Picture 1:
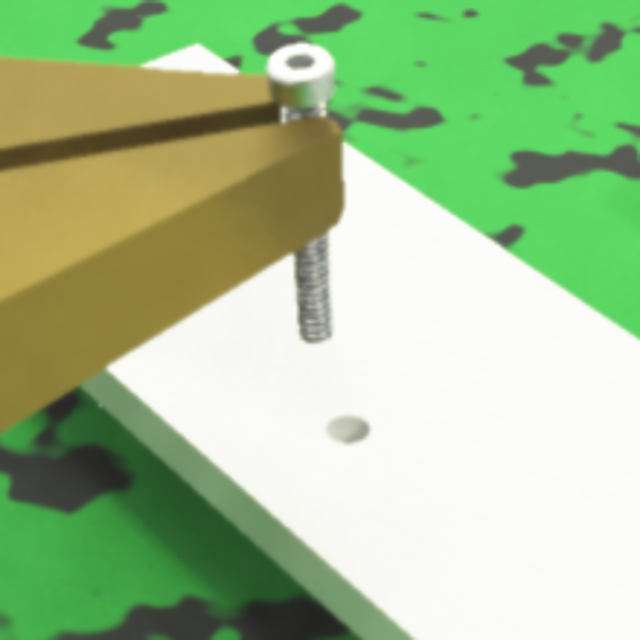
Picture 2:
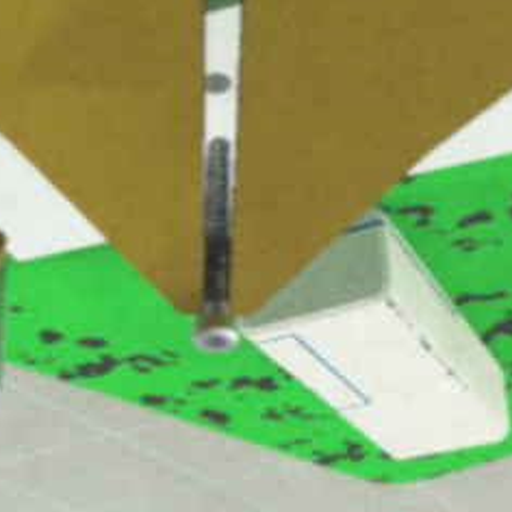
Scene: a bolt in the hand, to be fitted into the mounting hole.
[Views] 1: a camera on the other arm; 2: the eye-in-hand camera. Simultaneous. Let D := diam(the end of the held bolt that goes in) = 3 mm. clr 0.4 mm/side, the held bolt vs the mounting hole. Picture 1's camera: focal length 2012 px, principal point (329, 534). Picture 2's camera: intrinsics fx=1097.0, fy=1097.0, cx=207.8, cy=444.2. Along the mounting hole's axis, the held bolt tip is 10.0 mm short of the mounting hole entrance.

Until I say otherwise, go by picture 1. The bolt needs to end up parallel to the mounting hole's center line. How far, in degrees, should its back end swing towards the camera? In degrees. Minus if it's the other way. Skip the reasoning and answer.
-3

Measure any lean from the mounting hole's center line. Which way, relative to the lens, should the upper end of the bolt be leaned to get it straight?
Away from the lens

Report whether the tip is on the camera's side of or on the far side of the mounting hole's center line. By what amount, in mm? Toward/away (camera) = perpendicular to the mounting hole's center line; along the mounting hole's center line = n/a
0.5 mm to the camera's side

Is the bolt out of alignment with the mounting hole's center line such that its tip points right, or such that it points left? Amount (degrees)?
2 deg right

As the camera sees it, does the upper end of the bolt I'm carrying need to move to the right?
Yes

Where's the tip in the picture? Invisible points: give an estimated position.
(316, 334)

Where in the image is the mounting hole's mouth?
(348, 429)

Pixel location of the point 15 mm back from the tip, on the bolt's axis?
(306, 174)

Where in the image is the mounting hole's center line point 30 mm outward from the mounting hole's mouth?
(347, 101)

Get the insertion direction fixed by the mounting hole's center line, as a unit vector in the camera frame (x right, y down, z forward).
[0.01, 0.74, 0.68]

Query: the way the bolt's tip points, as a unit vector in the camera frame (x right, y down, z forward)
[0.04, 0.69, 0.72]

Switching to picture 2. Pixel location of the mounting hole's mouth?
(215, 83)

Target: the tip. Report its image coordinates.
(220, 144)

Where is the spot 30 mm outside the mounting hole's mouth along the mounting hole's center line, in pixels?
(222, 320)

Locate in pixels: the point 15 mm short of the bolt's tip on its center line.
(217, 262)

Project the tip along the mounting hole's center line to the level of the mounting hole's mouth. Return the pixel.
(217, 69)

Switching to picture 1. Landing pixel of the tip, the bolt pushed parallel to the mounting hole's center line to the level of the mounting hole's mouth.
(317, 433)

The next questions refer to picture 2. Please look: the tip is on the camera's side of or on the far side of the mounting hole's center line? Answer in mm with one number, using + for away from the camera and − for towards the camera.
-2.5

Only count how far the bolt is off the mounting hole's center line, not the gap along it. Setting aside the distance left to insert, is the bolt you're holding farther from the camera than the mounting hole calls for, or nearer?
Nearer
